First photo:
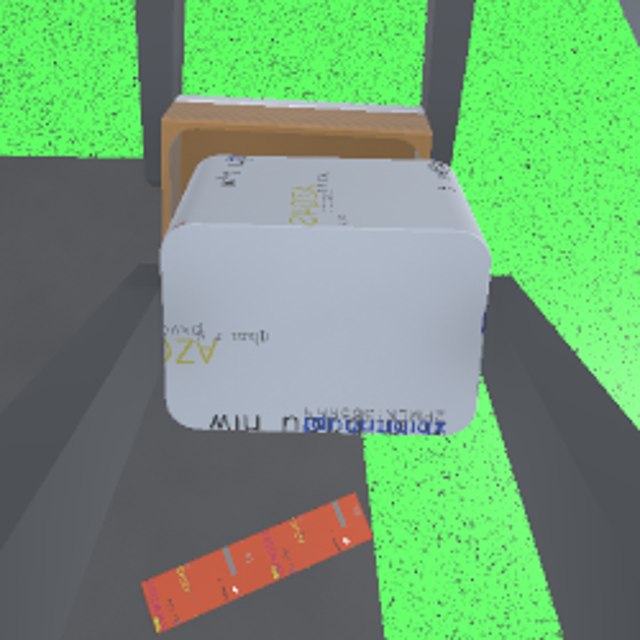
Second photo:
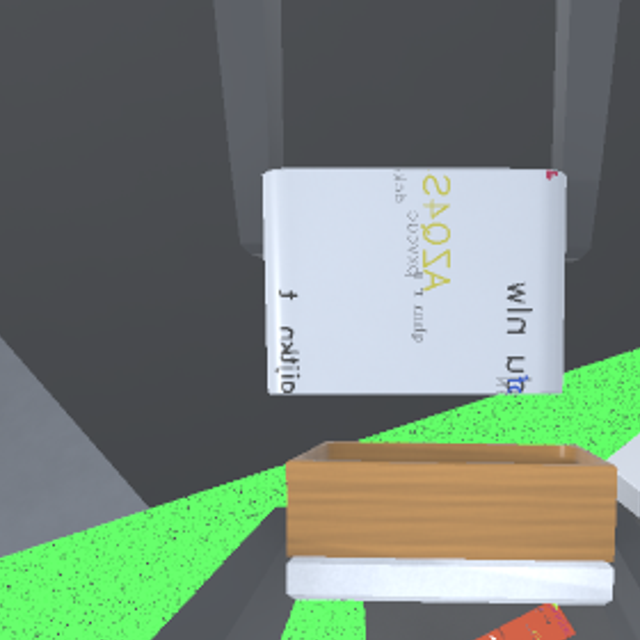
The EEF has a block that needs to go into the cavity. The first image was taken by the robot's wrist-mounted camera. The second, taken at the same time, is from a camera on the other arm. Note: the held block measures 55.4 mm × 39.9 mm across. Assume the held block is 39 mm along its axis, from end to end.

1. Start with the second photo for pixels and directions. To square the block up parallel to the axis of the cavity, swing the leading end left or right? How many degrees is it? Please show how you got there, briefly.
Leading end at (417, 392)
30 mm back along its center line: (416, 242)
If it were straight, that would be at (418, 242)
The difference has a component of 2.1 px left
At about 4.96 px/mm, that's 2.1 / 4.96 = 0.4 mm
Its rear end leans asin(0.4 / 30) = 1° that way, so its leading end points right
=> Left, 1 deg
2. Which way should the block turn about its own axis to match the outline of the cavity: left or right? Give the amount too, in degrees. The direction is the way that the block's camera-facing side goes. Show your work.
Across its leading end, its midline runs from (282, 392) to (551, 391)
Matched to the cavity, that would run from (283, 392) to (552, 392)
So it's rolled about 1° right
=> Left, 1 deg
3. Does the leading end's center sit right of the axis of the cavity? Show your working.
Leading end at (417, 392), cavity at (451, 451)
Gap along the axis ≈ 12.2 mm
Pushed straight in, it lands at (416, 450)
Its miss has a component of 34.8 px left
Scale that way ≈ 4.82 px/mm
Offset = 34.8 / 4.82 = 7.2 mm
=> No
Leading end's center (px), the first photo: (323, 246)
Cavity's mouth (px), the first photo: (292, 220)
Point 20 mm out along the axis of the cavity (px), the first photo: (287, 255)
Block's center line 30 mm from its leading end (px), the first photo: (323, 310)
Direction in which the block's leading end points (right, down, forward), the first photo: [0.02, -0.35, 0.94]
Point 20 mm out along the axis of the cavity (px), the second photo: (453, 354)
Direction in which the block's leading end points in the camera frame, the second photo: [0.00, 0.99, 0.12]
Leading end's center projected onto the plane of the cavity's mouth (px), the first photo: (324, 225)
